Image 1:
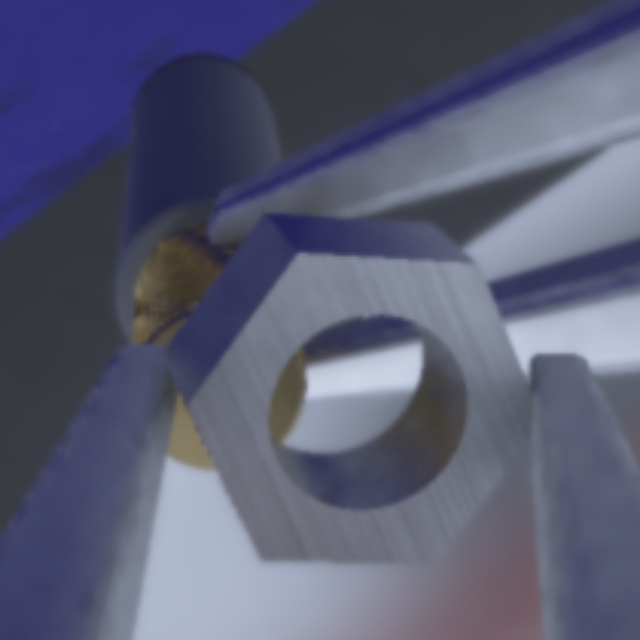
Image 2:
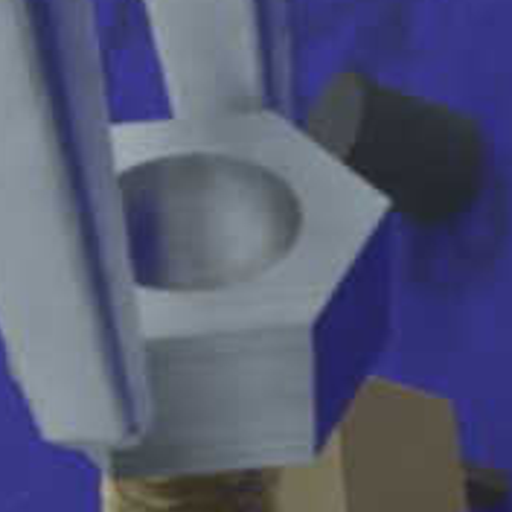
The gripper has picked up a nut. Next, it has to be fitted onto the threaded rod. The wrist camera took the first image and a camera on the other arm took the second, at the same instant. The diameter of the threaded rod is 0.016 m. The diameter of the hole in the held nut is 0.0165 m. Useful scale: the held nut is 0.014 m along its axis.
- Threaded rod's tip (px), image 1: (218, 390)
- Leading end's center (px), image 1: (330, 361)
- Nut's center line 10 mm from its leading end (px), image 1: (358, 399)
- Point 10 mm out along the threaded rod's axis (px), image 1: (221, 428)
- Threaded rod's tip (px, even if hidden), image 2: (193, 338)
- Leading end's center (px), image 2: (200, 359)
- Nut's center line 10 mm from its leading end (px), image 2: (192, 258)
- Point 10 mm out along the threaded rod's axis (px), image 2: (193, 232)
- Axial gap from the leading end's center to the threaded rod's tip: 4.5 mm
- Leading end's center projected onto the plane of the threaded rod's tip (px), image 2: (200, 407)
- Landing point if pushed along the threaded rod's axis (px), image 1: (326, 346)
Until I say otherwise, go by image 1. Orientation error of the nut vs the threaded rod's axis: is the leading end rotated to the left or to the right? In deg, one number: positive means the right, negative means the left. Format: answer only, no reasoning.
-9
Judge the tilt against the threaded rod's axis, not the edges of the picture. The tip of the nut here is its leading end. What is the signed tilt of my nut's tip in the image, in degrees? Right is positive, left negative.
-9°
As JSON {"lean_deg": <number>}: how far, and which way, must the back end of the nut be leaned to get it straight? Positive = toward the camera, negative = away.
{"lean_deg": 2}
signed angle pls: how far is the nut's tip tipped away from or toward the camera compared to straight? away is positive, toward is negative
-2°
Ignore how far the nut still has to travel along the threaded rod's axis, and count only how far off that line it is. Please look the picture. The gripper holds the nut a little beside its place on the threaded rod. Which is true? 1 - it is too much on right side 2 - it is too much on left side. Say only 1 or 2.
1
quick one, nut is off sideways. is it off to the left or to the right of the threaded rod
to the right
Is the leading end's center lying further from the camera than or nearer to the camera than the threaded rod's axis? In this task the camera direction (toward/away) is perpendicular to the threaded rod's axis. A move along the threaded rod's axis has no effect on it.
Nearer
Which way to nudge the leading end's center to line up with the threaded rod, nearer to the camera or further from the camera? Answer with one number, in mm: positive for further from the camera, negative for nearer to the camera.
2.6
